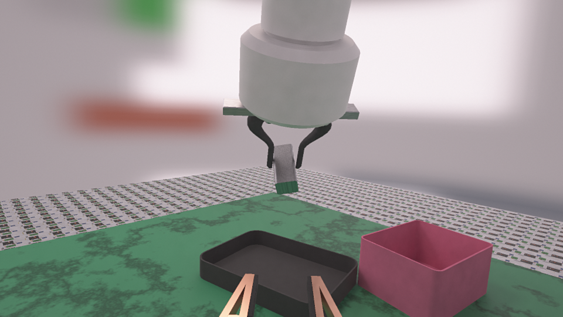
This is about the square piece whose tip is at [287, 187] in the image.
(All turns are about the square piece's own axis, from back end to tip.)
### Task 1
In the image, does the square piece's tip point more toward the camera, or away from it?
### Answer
Toward
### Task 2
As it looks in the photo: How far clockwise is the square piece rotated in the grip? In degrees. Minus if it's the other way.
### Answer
-14.4
